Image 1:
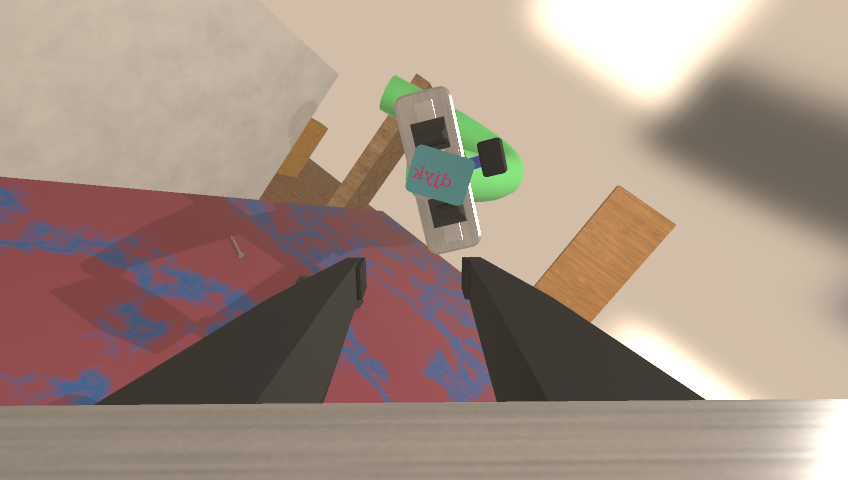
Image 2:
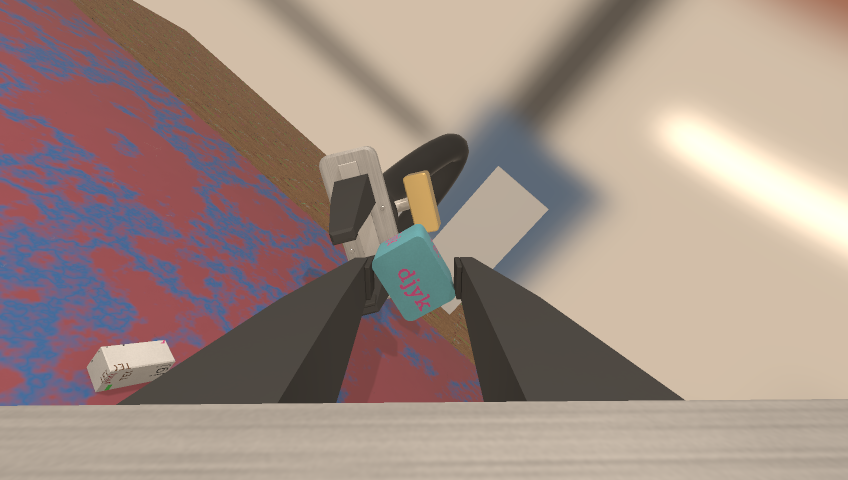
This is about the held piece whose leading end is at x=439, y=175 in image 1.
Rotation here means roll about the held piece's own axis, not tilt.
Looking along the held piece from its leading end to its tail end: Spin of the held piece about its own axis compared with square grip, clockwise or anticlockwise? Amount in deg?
30° clockwise

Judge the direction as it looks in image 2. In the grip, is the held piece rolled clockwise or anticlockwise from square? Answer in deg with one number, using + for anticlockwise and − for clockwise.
30

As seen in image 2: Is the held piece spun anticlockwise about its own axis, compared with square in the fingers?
yes

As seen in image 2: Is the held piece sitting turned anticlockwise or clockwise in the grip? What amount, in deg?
30° anticlockwise
